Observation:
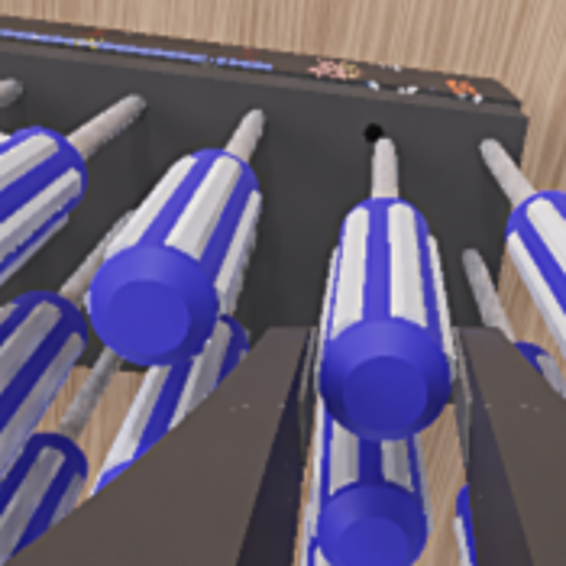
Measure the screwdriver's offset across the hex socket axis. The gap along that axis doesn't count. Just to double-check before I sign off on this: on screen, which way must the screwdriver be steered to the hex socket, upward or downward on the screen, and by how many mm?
Upward, 3 mm

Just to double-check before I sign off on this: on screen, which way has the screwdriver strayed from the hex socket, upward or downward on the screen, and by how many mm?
Downward, 3 mm

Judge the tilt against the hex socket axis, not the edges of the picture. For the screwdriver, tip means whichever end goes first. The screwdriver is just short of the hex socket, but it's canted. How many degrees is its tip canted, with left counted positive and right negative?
-2°

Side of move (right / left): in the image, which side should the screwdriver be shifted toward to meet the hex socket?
Left

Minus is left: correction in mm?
-3 mm
